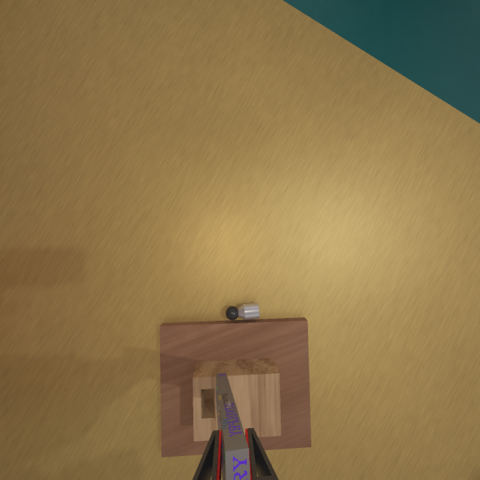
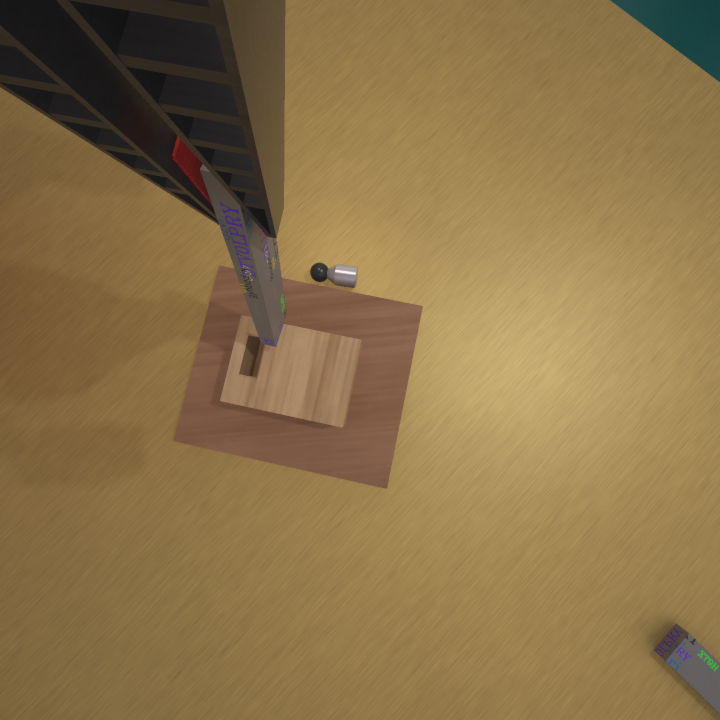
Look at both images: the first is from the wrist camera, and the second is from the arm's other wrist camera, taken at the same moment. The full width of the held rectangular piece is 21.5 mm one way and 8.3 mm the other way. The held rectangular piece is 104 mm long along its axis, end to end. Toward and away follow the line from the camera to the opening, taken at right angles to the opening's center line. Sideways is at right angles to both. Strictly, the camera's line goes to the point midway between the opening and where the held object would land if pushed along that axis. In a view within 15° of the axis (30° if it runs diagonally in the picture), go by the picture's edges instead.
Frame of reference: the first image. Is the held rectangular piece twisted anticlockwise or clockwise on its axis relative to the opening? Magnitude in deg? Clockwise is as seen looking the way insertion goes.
0 deg
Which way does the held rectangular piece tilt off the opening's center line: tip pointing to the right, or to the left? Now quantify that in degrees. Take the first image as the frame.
3 deg left
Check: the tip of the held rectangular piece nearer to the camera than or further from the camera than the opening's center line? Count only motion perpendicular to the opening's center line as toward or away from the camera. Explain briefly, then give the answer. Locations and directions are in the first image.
The first image: tip at (221, 388), opening at (207, 404)
The second image: tip at (274, 328), opening at (251, 356)
Let g be the gap along the axis, d the offset away from the first image's camera, and s the offset to the right in the first image
s ≈ 9.7 mm
In the first image it looks -10.6 mm out along the axis: 0.59 g + 0.81 d - 0.03 s = -10.6
In the second image it looks -18.5 mm across the axis (down is positive): 1.0 d + 0.03 s = -18.5
Solving: g = 8.3 mm, d = -18.8 mm
=> nearer
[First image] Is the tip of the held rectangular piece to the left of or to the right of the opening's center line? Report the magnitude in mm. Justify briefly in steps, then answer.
Tip at (221, 388), opening at (207, 404)
Gap along the axis ≈ 8.2 mm
Pushed straight in, it lands at (221, 382)
Its miss has a component of 11.7 px to the right
Scale that way ≈ 1.22 px/mm
Offset = 11.7 / 1.22 = 9.6 mm
=> 9.6 mm right
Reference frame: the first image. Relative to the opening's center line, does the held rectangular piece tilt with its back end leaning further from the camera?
no
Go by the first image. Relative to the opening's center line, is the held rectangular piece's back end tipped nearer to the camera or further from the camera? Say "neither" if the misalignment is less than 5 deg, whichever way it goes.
nearer
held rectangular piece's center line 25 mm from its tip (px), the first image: (223, 400)
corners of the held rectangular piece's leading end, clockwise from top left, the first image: (215, 373), (226, 372), (227, 404), (216, 405)
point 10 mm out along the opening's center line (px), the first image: (206, 414)
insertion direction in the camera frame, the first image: [-0.05, 0.02, 1.00]
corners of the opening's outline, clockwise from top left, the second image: (247, 334), (265, 338), (255, 377), (238, 374)
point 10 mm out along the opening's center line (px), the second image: (245, 354)
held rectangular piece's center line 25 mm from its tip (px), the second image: (268, 304)
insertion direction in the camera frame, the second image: [0.02, 0.10, 0.99]
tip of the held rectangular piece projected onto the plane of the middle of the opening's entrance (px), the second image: (278, 331)
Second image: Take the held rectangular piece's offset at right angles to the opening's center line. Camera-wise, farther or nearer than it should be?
Nearer
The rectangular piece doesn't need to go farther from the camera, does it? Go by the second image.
Yes, it does.
